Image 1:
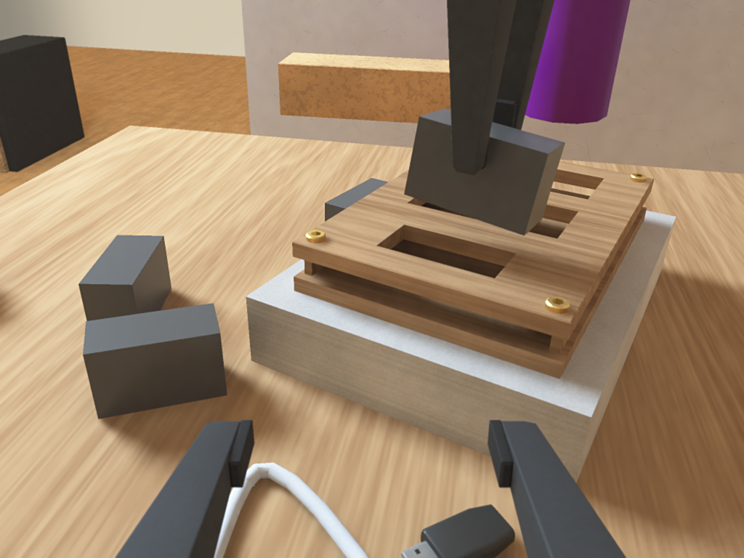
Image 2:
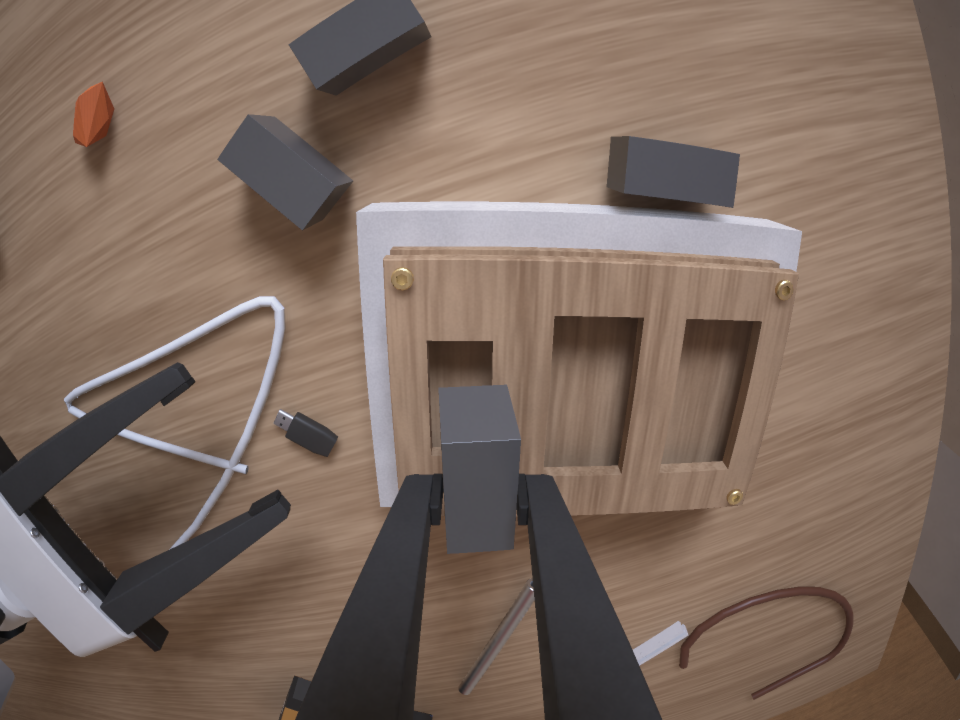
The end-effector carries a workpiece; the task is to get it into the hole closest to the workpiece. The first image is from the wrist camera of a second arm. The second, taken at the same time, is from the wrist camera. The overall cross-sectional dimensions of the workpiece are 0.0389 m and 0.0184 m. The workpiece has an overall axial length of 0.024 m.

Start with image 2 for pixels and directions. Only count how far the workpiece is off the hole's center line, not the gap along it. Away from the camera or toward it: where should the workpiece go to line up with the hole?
Toward it
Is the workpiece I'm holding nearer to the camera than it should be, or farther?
It's farther than it should be.
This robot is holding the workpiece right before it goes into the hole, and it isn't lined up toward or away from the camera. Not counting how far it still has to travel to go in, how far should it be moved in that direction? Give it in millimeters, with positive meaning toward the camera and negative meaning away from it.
+5.8 mm
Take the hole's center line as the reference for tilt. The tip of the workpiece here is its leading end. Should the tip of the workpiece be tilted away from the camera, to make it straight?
Yes
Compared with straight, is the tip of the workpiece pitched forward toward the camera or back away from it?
The tip is pitched forward toward the camera.
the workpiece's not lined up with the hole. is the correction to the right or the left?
to the left
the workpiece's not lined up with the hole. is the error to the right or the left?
to the right
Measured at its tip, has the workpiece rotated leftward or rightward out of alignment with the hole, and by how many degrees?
Leftward, 5.6°
